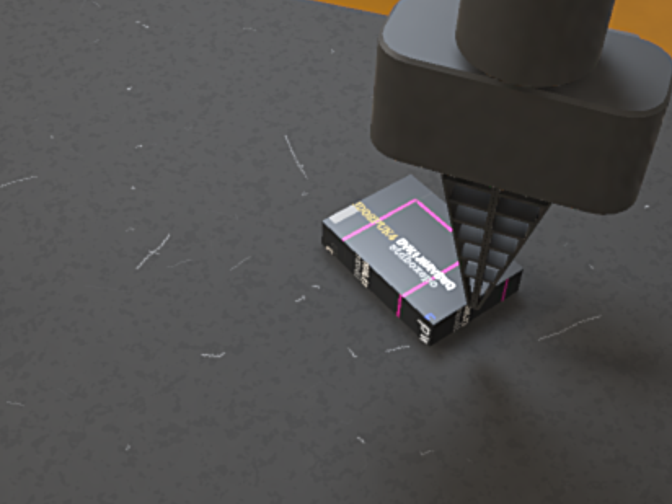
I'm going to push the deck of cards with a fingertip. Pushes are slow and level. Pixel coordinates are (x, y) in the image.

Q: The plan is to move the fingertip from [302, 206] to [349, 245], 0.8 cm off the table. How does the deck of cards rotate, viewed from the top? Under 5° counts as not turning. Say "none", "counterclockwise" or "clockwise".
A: counterclockwise
